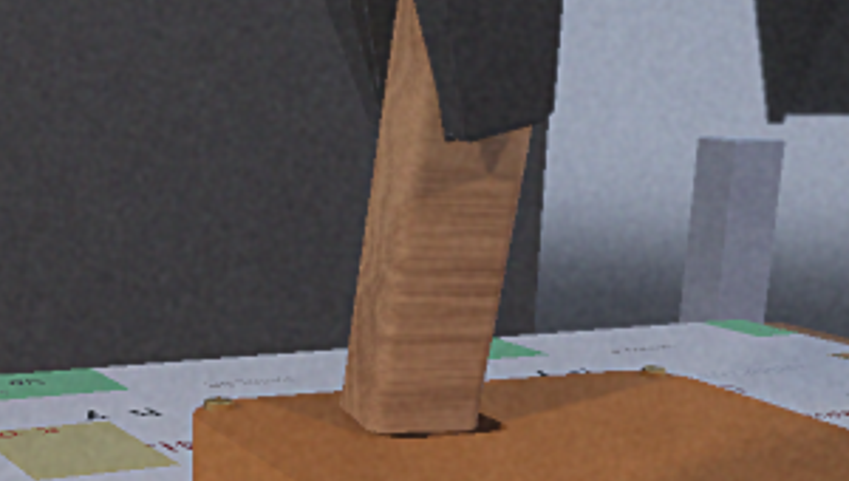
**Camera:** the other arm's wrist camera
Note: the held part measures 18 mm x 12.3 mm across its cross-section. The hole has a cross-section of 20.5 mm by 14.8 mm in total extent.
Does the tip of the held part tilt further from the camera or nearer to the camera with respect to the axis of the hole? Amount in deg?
further, 7°

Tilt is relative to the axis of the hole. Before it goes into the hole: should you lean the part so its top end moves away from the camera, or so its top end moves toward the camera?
away

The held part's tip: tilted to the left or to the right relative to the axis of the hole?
left

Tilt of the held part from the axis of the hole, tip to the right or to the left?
left

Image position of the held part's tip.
x=408, y=415

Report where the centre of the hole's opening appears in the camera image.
x=431, y=423

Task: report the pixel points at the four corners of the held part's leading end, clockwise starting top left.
x=334, y=400, x=443, y=397, x=481, y=429, x=369, y=433

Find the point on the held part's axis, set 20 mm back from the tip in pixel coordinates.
x=430, y=280

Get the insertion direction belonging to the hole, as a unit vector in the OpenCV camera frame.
[-0.03, 0.94, 0.34]

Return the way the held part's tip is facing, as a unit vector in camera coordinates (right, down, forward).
[-0.14, 0.88, 0.45]

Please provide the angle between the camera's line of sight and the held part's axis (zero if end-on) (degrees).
70°

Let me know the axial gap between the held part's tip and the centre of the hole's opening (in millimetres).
1.4 mm

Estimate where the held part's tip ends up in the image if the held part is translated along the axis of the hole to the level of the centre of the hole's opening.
x=407, y=424
